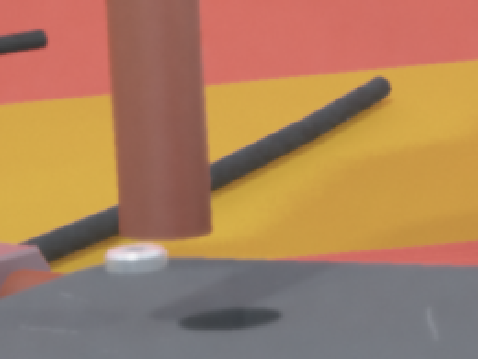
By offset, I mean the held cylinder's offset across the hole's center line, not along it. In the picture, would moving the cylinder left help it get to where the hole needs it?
No

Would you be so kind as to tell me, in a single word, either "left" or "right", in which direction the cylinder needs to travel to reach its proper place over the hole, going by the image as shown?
right

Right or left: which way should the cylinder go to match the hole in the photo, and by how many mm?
Right, 5 mm

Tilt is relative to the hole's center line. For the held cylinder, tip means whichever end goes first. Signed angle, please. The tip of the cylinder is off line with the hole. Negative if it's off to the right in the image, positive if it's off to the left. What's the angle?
2°

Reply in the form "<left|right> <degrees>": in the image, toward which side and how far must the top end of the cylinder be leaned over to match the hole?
left 2

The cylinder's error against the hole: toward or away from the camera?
Away

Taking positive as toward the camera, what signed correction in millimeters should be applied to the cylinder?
+1 mm
